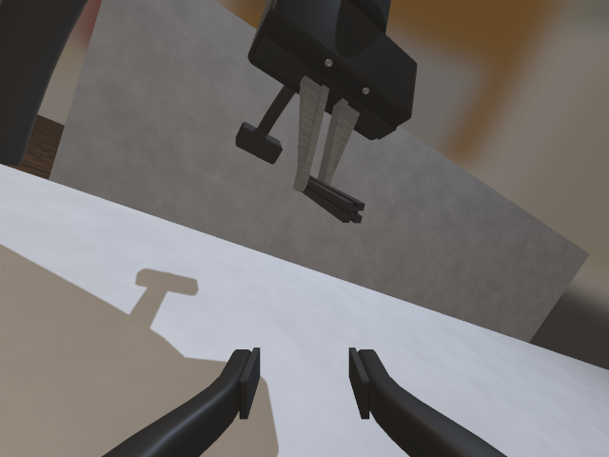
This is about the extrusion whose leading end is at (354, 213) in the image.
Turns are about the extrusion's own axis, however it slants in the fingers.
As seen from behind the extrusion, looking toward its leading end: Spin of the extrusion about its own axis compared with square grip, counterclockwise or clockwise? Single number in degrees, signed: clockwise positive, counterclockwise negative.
+18.6
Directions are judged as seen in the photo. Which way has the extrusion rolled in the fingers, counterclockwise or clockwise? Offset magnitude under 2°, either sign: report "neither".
Counterclockwise
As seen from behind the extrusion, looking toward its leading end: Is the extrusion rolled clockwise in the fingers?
Yes
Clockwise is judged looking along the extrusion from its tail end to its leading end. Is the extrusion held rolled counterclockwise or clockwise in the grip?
Clockwise
